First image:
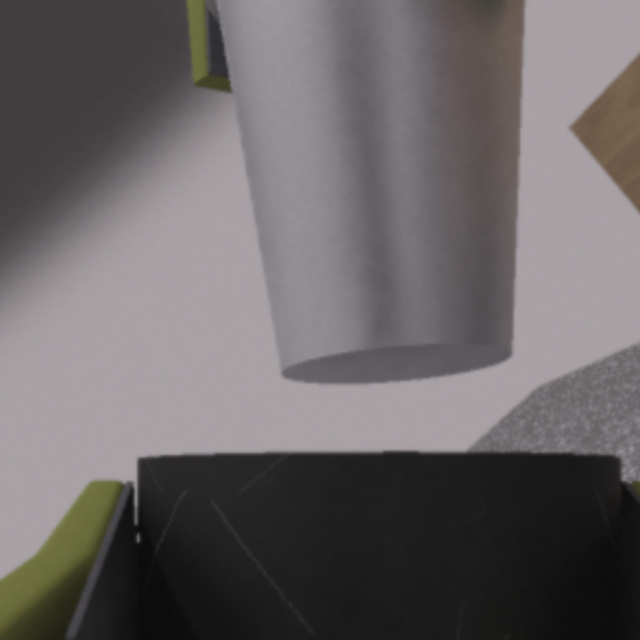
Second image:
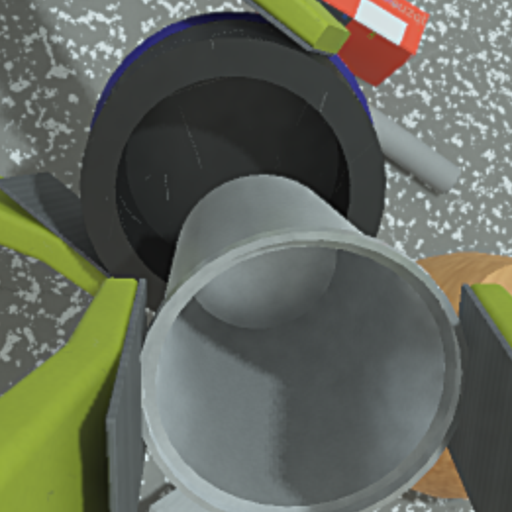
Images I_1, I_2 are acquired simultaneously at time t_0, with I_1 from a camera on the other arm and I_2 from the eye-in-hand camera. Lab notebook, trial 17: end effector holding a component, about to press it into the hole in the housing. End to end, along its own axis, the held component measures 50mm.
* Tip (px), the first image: (395, 366)
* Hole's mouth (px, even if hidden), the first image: (374, 459)
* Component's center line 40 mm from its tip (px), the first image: (373, 49)
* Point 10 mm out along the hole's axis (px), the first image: (374, 374)
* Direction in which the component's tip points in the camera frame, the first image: [0.07, 1.00, -0.01]
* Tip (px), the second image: (259, 255)
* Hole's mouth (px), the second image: (232, 195)
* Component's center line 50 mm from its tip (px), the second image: (303, 390)
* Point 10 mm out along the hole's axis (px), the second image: (233, 213)
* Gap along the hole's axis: 11.9 mm
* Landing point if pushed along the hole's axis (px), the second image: (257, 232)
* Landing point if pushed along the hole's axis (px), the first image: (395, 460)

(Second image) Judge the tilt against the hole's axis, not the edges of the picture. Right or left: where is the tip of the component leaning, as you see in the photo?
left

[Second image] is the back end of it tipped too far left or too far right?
right

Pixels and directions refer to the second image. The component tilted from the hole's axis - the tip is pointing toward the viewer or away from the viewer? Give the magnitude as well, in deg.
Away, 1.4°

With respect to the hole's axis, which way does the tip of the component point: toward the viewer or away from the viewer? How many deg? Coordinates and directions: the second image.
Away, 1.4°

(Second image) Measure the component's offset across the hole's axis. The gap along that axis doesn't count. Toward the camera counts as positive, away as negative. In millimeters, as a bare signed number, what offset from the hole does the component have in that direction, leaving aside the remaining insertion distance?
-7.4

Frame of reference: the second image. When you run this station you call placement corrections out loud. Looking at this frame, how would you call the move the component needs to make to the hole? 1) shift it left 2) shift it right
1
